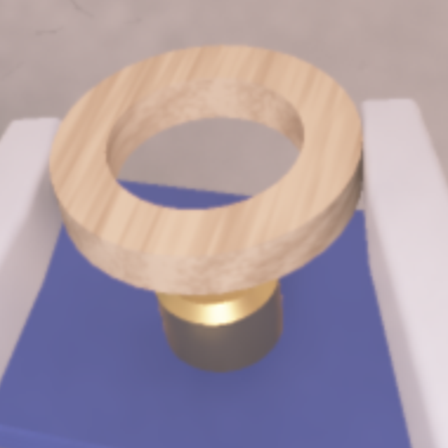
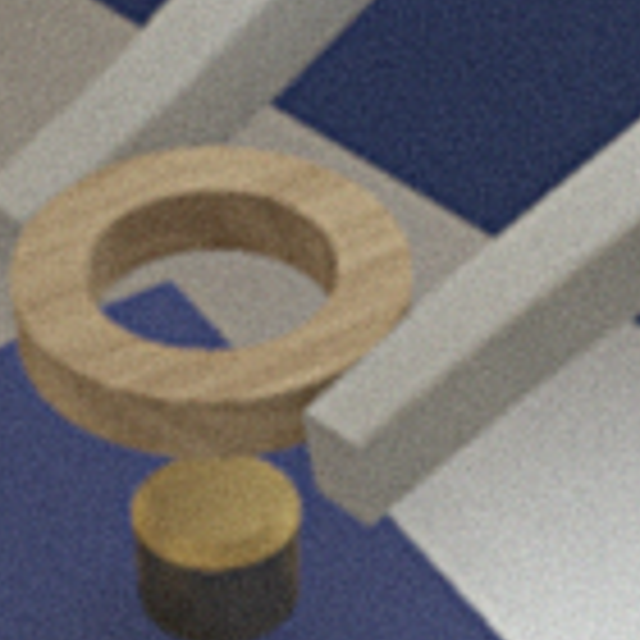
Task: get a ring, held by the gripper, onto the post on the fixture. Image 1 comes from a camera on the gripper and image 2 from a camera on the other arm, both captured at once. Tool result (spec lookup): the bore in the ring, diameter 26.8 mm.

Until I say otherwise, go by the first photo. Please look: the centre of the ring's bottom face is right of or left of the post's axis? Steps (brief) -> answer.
Bottom at [210, 179], post at [214, 266]
Gap along the axis ≈ 20.6 mm
Pushed straight on, it lands at [224, 277]
Its miss has a component of 8.4 px right
Scale that way ≈ 6.5 px/mm
Offset = 8.4 / 6.5 = 1.3 mm
So: right
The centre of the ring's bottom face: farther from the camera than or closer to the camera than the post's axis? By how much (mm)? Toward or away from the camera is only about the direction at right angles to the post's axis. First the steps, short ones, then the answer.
The first photo: bottom at [210, 179], post at [214, 266]
The second photo: bottom at [213, 328], post at [215, 495]
Let g be the gap along the axis, d the offset away from the first photo's camera, and s the offset to the right in the first photo
s ≈ 1.3 mm
In the first photo it looks 12.0 mm out along the axis: 0.67 g + 0.74 d = 12.0
In the second photo it looks 17.3 mm out along the axis: 0.75 g - 0.52 d + 0.41 s = 17.3
Solving: g = 20.6 mm, d = -2.5 mm
So: closer, 2.5 mm
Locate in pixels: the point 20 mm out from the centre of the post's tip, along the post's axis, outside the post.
[199, 171]
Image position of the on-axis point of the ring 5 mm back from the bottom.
[206, 152]
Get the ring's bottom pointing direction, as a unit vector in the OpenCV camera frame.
[0.04, 0.66, 0.75]
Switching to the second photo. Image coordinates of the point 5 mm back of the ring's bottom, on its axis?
[212, 288]
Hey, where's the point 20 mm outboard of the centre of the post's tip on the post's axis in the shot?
[209, 350]
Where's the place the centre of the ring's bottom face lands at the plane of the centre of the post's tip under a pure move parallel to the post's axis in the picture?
[219, 478]
